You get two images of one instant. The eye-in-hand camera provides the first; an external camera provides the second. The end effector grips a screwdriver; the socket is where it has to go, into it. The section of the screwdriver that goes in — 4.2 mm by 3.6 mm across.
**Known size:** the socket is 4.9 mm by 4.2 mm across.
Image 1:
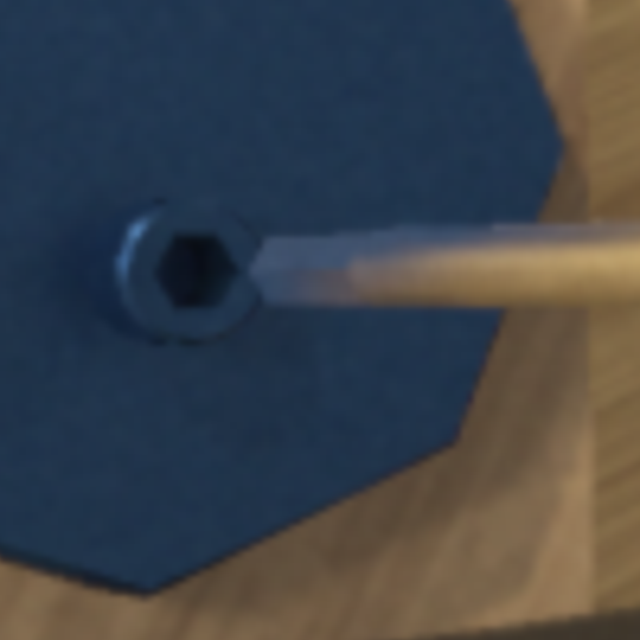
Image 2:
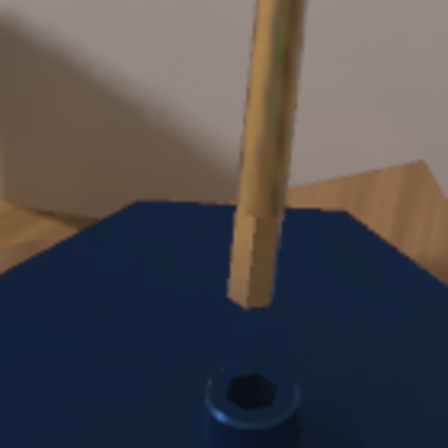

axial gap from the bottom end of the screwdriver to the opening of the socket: 11.1 mm
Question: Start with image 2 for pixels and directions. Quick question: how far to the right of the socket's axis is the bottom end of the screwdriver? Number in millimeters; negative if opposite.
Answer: 0.0
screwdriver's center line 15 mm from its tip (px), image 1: (440,267)
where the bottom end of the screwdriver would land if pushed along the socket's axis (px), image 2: (252,391)
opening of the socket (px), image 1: (196,272)
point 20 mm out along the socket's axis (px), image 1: (358,272)
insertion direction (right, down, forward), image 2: [0.05, 0.82, 0.57]
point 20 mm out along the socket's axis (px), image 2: (249,215)
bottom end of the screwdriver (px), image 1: (283,270)
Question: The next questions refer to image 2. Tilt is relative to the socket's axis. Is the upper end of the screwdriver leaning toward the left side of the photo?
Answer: No
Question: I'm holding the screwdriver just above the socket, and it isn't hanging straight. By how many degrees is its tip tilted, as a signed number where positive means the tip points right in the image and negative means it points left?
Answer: -5.2°
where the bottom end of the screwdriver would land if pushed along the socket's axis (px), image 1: (197,270)
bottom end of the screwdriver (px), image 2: (251,295)
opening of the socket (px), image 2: (252,391)
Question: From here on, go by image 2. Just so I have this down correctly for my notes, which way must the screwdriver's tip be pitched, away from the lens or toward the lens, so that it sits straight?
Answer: Away
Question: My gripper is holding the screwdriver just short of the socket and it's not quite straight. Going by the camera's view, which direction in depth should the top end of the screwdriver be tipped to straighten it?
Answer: Toward the camera
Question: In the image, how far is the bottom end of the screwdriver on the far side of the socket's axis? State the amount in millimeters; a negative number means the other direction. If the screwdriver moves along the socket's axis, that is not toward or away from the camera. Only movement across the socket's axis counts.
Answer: 0.1
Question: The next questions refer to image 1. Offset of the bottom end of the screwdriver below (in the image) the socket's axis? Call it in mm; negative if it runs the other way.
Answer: -0.1
